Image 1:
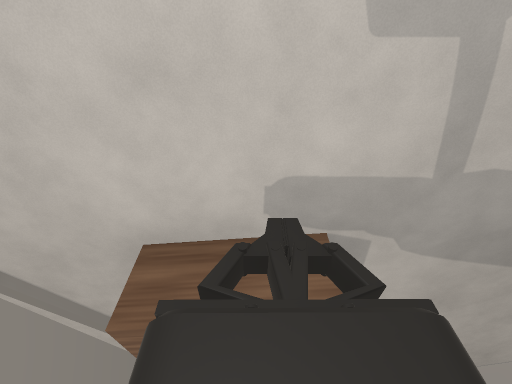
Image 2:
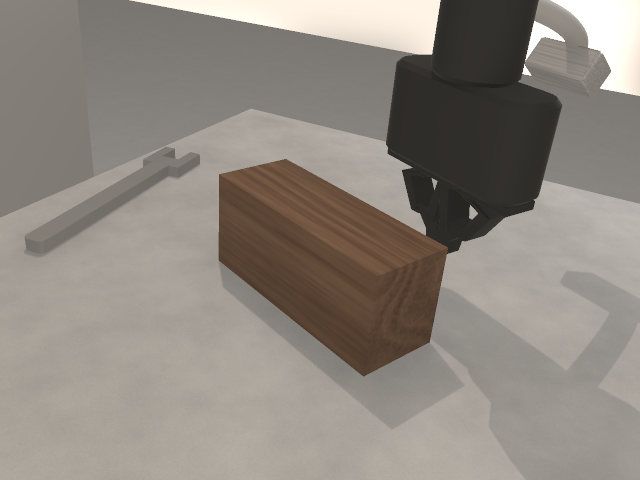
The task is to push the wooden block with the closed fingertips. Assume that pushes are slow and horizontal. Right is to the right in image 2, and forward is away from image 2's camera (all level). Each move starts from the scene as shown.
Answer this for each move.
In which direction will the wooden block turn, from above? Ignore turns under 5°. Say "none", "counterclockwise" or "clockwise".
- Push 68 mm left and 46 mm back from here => clockwise
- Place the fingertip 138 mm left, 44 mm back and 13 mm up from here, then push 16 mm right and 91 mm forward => clockwise
